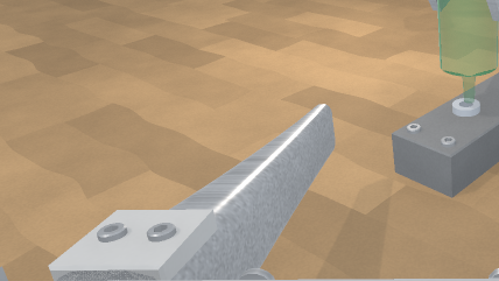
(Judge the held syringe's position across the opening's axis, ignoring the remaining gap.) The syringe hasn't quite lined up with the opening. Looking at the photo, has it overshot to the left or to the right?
It has overshot to the right.
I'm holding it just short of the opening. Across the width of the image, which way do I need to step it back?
To the left.
